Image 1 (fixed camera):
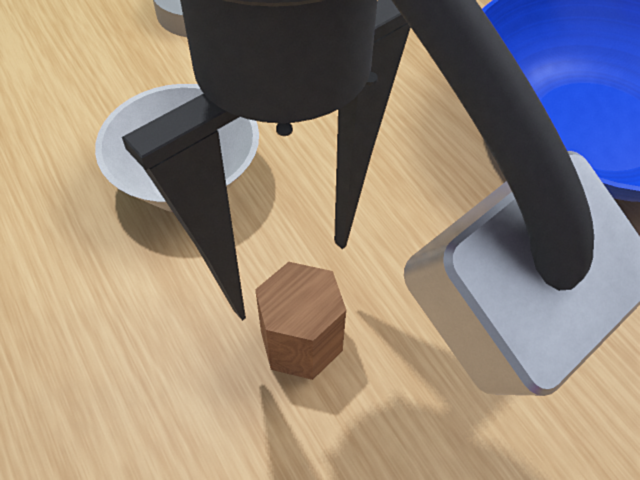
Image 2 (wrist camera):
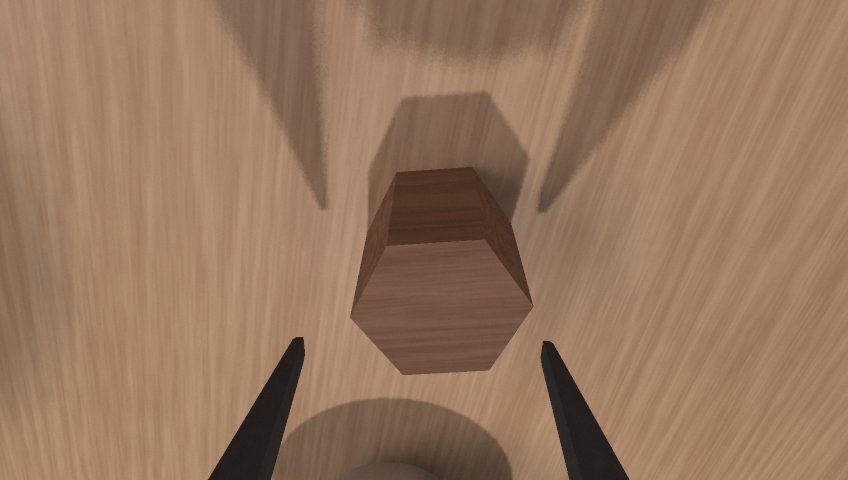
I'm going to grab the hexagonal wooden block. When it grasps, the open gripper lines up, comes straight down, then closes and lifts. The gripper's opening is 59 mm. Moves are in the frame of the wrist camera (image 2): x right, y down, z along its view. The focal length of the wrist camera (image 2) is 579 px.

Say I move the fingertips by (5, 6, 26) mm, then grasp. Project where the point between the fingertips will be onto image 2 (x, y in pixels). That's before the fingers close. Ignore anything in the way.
(438, 350)

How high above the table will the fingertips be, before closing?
23 mm

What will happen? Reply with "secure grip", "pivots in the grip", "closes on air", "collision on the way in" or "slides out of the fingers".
closes on air

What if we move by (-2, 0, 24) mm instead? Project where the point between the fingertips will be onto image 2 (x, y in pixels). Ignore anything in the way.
(415, 332)
